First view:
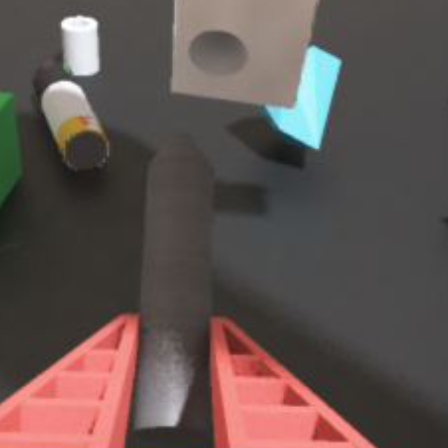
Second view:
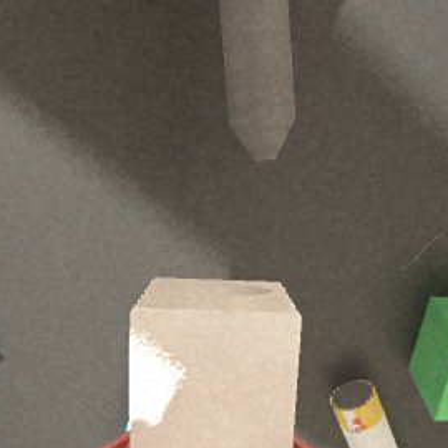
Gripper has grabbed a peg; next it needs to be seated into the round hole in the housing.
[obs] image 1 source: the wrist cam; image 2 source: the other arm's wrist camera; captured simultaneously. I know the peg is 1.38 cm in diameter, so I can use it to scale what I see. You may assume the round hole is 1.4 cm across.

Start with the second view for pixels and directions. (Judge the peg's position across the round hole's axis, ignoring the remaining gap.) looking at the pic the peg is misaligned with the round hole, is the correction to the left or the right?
to the left
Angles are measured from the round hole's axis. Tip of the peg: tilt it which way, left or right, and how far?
7° to the left
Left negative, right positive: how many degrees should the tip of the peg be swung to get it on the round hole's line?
-7°
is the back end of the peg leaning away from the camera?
yes
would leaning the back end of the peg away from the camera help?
no
